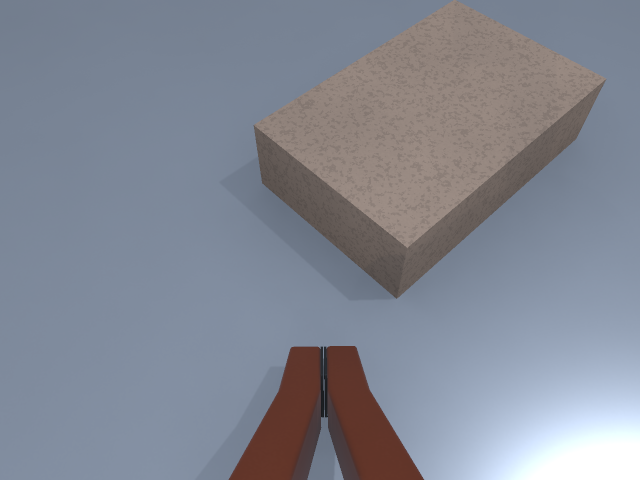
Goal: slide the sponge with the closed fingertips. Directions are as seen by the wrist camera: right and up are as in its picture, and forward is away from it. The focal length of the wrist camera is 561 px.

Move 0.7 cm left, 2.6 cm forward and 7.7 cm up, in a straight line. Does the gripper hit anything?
Yes.

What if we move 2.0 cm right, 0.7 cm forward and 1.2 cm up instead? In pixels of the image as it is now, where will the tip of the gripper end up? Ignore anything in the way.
(389, 323)

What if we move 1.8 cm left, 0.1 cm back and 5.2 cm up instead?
(262, 189)

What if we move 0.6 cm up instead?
(323, 346)
